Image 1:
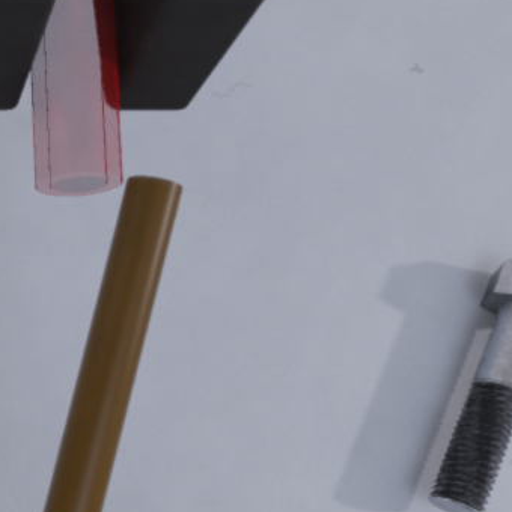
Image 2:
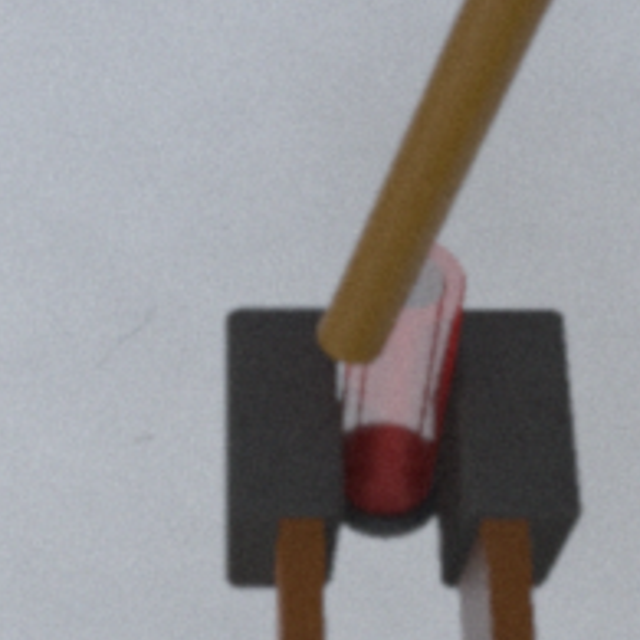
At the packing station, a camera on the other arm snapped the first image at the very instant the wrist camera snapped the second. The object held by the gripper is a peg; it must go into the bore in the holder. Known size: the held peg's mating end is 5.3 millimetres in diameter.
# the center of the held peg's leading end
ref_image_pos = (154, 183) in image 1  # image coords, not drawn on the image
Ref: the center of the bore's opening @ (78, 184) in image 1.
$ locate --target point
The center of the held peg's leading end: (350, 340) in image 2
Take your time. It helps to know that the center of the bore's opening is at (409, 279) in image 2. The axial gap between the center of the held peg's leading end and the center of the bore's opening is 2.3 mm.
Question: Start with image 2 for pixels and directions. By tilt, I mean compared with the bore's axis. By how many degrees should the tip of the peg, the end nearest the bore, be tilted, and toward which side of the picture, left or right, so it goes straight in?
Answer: 14° to the right
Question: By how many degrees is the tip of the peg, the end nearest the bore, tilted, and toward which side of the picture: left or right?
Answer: 14° to the left
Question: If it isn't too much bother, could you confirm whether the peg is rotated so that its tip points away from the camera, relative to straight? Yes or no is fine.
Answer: No
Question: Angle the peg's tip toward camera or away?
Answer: away
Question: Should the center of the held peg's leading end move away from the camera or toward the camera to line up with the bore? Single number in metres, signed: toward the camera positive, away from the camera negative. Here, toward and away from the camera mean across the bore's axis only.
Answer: -0.0084
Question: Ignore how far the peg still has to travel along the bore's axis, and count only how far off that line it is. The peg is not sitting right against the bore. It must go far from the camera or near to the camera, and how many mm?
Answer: Far from the camera, by 8.4 mm.
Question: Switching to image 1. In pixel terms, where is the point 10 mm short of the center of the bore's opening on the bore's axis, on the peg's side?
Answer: (82, 275)
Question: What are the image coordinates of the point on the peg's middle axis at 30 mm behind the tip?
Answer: (79, 481)
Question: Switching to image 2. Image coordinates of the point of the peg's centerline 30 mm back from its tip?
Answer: (489, 38)
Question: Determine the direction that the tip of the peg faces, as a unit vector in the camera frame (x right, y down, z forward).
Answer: [-0.26, 0.67, 0.69]
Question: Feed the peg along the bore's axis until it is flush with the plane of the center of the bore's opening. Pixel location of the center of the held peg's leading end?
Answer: (348, 357)
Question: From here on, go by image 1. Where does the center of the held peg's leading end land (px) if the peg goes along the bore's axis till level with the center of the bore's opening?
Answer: (153, 161)
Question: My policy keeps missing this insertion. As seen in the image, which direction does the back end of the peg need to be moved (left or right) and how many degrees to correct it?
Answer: Right, 16 degrees
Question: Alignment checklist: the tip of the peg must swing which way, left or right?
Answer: left
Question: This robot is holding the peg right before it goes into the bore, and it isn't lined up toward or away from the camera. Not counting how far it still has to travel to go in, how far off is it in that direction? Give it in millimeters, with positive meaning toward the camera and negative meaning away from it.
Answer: +5.6 mm
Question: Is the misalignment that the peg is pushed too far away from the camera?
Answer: No
